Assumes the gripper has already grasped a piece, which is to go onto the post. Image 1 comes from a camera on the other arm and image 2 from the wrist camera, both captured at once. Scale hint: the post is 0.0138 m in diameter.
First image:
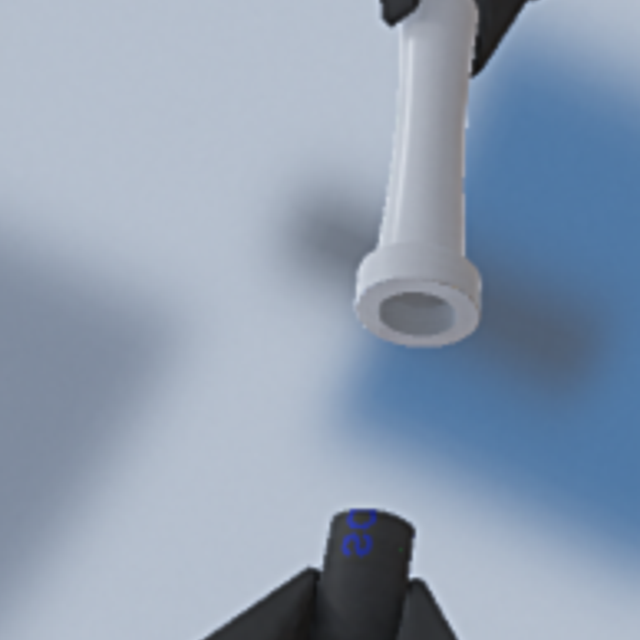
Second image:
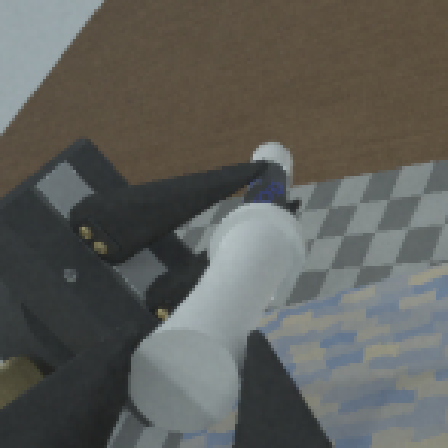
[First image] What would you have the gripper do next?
Tilt the piece's tail end 4° right and 5° farther from the camera, pivoting on its leading end. Move the piece 1.6 mm left and 1.1 mm farther from the camera. Then push it straight on.
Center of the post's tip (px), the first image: [373, 528]
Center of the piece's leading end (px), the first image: [417, 315]
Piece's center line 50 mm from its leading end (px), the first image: [431, 119]
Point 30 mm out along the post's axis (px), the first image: [398, 379]
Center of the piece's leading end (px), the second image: [261, 246]
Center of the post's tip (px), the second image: [265, 203]
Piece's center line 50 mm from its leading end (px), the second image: [223, 312]
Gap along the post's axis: 44.7 mm
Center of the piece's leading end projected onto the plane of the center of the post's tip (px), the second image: [266, 209]
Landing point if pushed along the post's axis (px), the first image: [383, 526]
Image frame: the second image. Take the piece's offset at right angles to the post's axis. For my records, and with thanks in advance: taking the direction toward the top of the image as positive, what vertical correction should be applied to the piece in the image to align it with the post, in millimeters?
+1.9 mm
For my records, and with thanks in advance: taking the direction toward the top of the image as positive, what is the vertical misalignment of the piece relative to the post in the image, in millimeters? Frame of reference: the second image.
-1.9 mm
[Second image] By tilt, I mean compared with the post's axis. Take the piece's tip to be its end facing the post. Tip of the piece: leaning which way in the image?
Right
